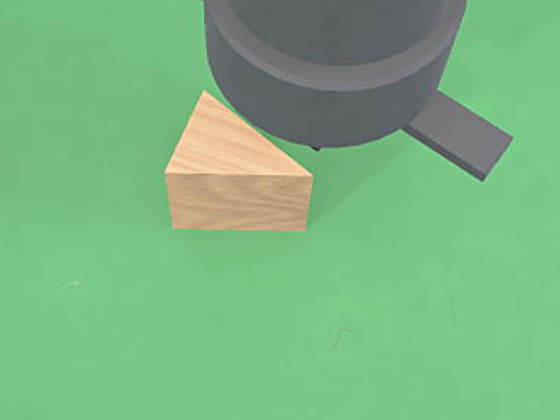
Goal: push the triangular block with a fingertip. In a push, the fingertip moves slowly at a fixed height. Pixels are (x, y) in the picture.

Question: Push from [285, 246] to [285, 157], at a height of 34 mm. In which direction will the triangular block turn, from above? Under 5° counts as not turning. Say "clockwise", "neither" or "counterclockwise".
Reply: counterclockwise
